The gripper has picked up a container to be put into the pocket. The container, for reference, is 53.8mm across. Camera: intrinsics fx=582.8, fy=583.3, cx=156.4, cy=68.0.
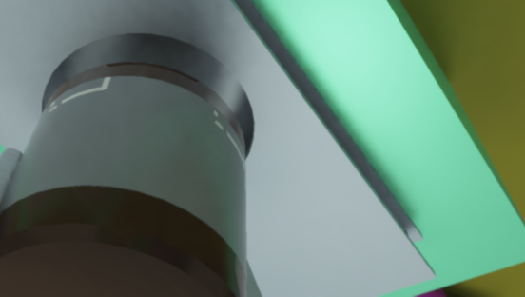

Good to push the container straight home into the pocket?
Yes. It's lined up and straight, so push it straight in.
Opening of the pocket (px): [146, 126]
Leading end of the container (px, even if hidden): [141, 145]
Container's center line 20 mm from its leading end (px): [129, 200]
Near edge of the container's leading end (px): [158, 67]
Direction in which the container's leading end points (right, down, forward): [0.12, -0.54, 0.83]
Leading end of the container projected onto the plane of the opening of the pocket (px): [145, 128]
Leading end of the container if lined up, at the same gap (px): [142, 143]
